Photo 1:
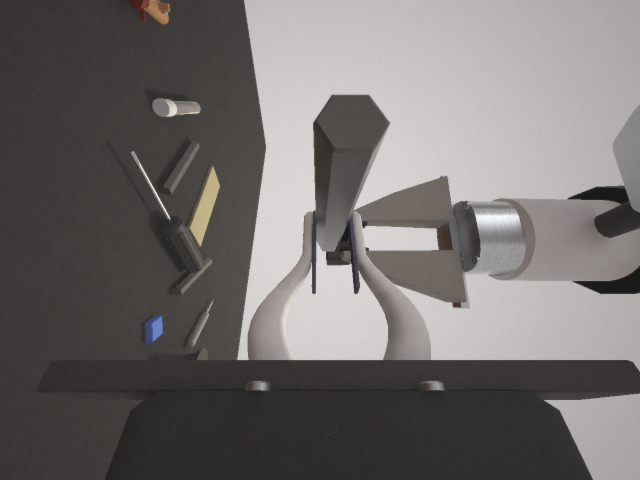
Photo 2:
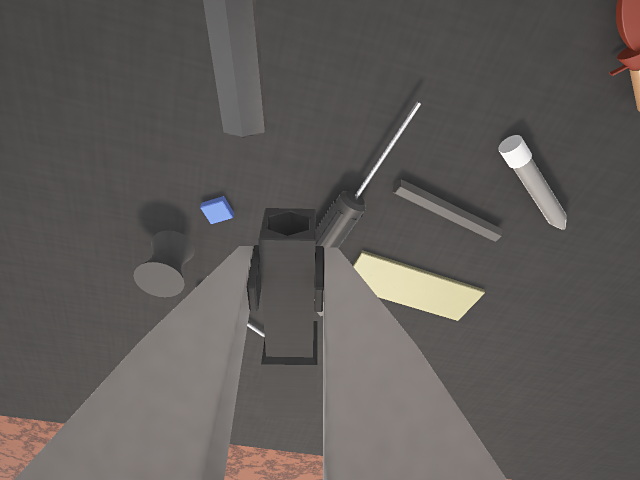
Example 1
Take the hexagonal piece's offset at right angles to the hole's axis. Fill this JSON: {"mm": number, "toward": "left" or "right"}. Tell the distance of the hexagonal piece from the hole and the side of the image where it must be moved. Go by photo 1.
{"mm": 7, "toward": "right"}

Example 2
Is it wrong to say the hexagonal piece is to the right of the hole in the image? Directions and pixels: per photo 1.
Yes

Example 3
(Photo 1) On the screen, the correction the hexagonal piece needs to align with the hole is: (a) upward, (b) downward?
(a) upward

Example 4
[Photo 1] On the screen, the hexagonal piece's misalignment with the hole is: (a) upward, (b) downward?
(b) downward

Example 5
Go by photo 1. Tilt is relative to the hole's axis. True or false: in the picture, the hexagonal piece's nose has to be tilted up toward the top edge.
False

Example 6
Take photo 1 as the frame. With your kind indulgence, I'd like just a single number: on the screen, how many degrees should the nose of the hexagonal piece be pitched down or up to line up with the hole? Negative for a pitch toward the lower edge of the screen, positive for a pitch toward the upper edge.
-2°

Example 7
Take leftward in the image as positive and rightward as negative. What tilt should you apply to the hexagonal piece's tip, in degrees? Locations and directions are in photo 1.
-3°

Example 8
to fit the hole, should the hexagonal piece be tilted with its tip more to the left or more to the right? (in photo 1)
right
